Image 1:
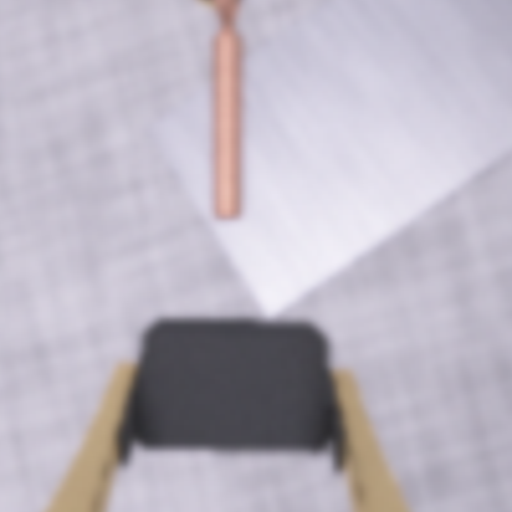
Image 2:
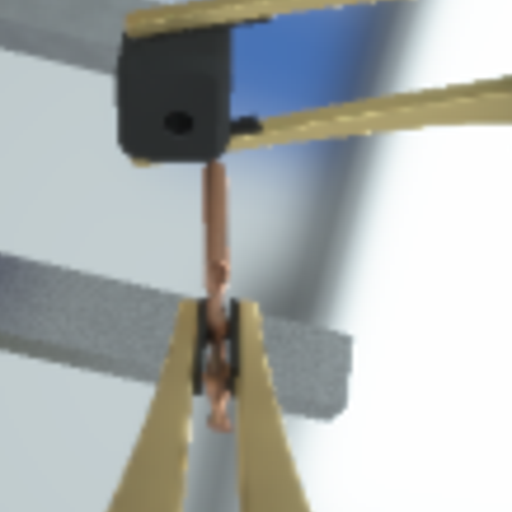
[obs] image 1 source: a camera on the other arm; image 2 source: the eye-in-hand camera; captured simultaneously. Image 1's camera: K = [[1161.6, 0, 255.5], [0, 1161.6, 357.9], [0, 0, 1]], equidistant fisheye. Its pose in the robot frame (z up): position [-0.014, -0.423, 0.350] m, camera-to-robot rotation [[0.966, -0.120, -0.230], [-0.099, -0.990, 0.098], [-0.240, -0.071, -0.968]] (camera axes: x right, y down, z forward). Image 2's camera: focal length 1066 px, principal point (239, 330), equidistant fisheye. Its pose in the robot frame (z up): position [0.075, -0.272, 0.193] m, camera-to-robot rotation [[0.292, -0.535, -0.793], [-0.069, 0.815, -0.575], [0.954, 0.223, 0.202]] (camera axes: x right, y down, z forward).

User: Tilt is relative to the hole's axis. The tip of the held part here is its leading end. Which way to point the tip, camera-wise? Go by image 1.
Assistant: Toward the camera.
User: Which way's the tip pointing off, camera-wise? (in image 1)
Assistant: Away from the camera.
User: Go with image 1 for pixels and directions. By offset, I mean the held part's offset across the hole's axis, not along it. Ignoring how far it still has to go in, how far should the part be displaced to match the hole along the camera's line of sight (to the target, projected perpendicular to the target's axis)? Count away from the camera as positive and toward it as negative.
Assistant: +6.6 mm
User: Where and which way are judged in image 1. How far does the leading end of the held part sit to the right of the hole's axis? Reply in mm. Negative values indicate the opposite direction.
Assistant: 0.1
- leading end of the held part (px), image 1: (228, 219)
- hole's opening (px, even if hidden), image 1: (224, 322)
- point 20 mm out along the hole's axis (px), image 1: (229, 166)
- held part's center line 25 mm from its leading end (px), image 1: (227, 20)
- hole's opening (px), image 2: (178, 124)
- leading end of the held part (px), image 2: (214, 168)
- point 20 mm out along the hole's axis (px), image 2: (170, 199)
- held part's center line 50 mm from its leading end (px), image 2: (220, 419)
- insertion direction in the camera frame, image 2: [0.02, -0.74, 0.67]
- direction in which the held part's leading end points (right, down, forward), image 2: [-0.03, -0.76, 0.65]
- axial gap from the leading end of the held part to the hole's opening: 12.0 mm
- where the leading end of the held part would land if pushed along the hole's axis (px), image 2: (216, 124)
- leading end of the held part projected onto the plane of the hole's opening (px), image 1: (225, 317)
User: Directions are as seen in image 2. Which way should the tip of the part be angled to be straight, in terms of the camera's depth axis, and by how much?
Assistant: Away from the camera, 2°
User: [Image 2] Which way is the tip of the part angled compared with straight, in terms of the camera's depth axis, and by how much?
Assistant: Toward the camera, 2°
